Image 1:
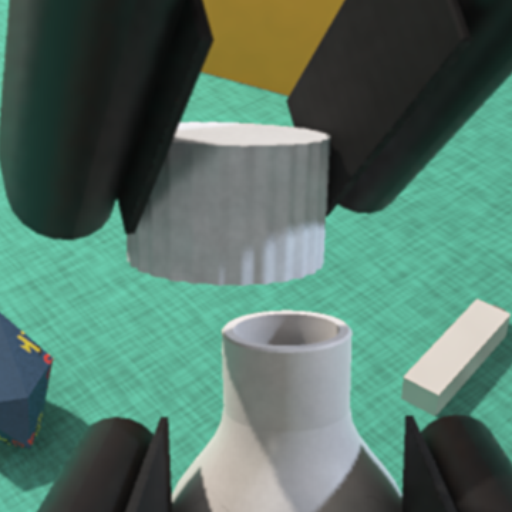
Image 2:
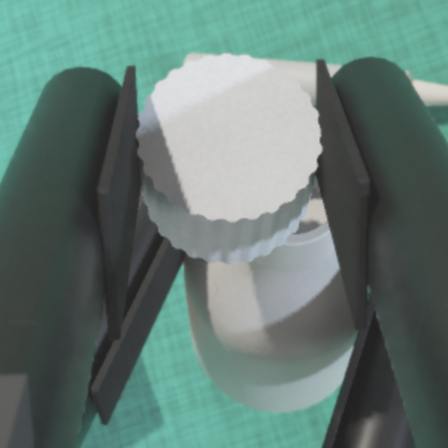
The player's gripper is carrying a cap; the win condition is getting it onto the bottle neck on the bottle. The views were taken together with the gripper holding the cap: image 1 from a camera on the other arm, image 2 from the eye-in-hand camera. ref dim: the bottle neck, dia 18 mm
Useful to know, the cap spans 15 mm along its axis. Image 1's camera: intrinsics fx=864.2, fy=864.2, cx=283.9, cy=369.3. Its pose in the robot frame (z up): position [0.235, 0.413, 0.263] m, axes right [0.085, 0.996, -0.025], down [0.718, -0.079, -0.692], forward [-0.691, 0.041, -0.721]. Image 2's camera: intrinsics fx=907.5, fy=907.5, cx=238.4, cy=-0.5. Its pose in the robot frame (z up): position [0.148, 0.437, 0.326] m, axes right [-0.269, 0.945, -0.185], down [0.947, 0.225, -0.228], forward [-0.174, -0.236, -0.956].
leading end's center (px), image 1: (225,259)
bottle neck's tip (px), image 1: (286,328)
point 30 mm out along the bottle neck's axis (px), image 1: (286,101)
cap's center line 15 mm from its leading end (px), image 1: (227,135)
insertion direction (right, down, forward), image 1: [0.00, 0.94, 0.35]
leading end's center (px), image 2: (226,181)
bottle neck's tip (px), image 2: (290,190)
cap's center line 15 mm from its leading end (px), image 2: (229,133)
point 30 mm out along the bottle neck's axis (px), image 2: (302,90)
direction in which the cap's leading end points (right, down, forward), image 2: [-0.03, 0.58, 0.81]
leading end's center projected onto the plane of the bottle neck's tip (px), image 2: (227,214)
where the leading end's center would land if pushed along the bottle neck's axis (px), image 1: (228,346)
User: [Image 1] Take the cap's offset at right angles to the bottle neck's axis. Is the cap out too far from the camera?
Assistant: No
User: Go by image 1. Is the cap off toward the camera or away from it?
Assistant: toward
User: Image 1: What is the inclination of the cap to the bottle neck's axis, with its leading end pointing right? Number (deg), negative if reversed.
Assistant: -2
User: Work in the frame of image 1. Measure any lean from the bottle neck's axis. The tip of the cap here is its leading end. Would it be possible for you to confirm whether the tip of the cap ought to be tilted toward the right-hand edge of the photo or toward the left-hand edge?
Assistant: It ought to be tilted toward the right-hand edge.
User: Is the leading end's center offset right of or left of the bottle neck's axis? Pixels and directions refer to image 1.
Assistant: left
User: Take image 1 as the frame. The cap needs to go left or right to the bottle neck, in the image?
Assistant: Right
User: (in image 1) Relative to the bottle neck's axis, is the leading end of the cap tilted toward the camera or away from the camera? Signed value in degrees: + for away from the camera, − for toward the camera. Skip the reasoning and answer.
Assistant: 1
